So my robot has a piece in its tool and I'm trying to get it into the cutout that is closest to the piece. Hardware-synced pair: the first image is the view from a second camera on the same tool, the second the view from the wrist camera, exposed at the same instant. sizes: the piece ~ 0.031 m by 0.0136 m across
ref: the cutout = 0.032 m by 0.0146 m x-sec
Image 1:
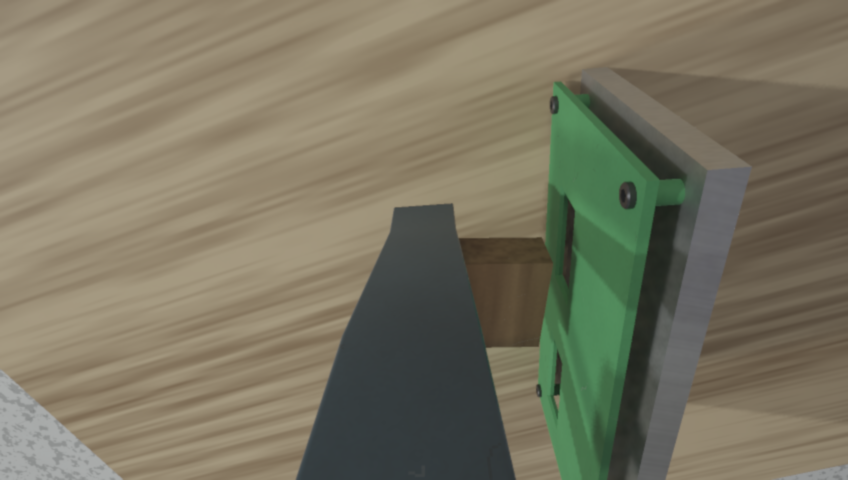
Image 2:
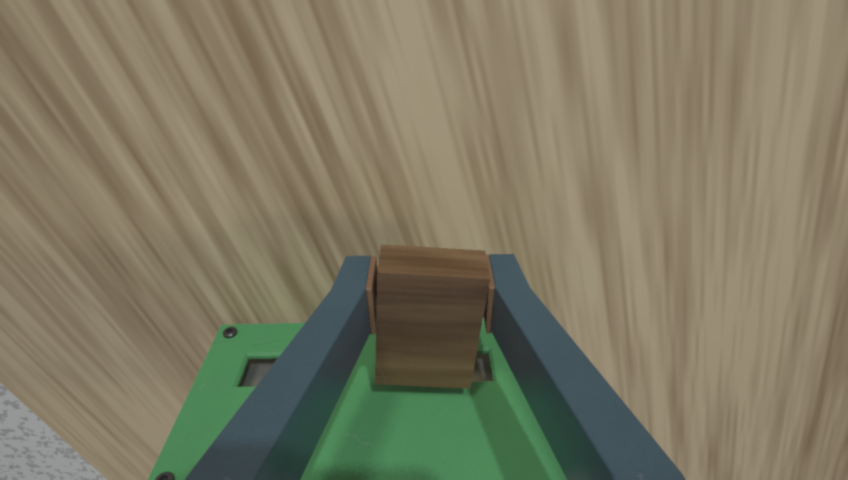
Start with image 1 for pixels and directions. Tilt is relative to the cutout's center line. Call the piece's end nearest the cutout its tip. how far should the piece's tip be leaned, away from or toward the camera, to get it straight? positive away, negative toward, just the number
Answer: -4°
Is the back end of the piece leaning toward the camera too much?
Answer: Yes
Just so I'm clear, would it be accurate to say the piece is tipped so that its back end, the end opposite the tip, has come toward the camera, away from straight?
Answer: Yes
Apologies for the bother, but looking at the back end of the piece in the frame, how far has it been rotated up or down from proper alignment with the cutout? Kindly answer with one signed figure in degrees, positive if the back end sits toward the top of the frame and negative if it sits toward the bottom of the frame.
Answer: +3°
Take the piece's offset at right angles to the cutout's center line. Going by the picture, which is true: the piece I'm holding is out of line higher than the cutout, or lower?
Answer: lower
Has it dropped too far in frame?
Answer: Yes
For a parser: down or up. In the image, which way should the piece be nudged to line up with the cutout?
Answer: up
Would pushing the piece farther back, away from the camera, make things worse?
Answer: No
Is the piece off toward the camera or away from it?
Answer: toward
